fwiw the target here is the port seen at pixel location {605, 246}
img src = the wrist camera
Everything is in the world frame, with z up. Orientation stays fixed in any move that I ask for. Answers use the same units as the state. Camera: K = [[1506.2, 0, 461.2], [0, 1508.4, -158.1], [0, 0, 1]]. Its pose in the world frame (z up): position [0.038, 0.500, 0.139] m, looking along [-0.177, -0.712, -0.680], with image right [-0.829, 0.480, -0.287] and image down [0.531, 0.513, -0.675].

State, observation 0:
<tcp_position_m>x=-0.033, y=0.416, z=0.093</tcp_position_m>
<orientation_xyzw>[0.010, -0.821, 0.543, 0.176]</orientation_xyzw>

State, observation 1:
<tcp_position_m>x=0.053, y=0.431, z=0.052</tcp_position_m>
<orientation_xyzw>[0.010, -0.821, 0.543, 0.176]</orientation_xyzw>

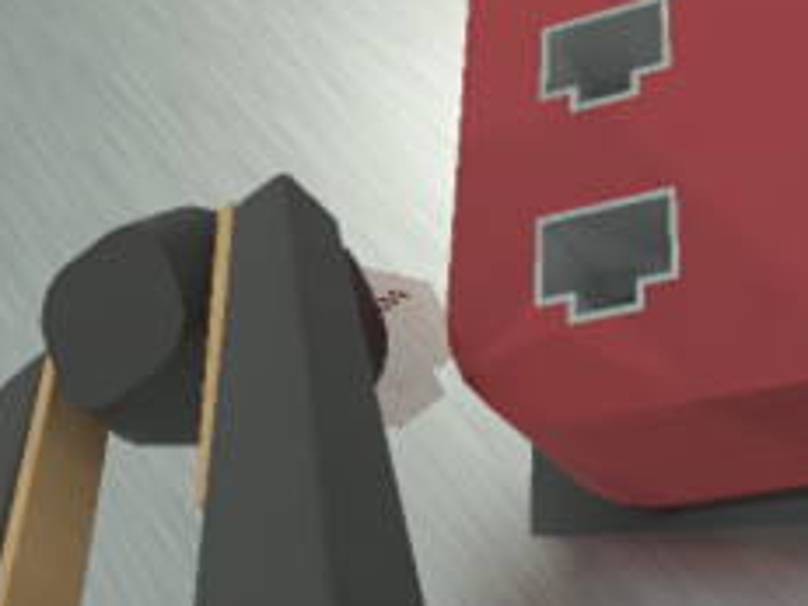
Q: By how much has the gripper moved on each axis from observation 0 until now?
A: x=0.086, y=0.015, z=-0.041
